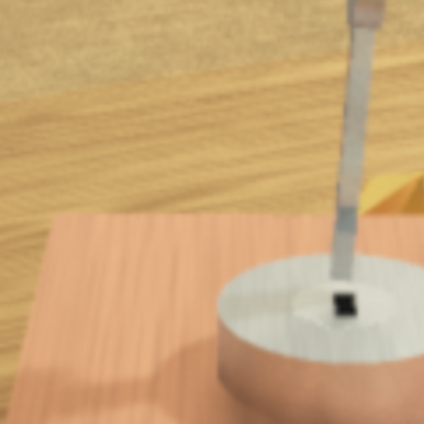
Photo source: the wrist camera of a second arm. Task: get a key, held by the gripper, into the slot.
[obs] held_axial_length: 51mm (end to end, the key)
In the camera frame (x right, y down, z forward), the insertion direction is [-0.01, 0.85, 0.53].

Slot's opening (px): (345, 305)
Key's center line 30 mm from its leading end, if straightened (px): (347, 48)

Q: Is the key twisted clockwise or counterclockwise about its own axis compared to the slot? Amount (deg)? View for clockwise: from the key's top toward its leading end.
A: Can't tell exactly from this view: probably between 7° clockwise and 21° counterclockwise. I'd look again from closer, or from another side.

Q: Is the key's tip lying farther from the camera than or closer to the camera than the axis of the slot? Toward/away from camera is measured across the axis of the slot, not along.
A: Farther
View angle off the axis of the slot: 65°
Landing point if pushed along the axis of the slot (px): (340, 295)

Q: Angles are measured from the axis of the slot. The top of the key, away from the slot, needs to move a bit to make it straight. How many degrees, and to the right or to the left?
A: 3° to the left

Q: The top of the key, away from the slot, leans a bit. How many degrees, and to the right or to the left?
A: 3° to the right
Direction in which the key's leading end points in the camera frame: [-0.08, 0.95, 0.29]
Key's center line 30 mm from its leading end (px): (362, 38)

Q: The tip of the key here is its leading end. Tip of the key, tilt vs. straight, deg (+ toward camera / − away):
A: 15°
